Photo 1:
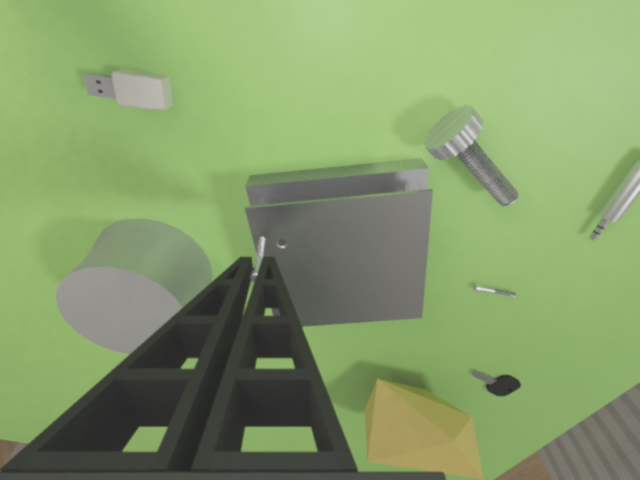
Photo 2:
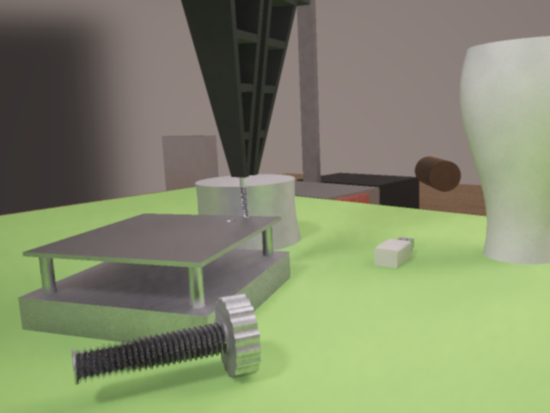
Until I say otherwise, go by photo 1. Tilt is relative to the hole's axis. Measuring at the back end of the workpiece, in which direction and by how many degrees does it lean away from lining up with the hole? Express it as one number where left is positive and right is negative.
-3°

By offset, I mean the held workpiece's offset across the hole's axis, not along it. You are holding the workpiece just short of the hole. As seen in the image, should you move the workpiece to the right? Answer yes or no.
Yes

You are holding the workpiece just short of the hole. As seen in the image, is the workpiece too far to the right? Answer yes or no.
No

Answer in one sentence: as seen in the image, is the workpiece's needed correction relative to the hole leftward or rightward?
Its needed correction is rightward.
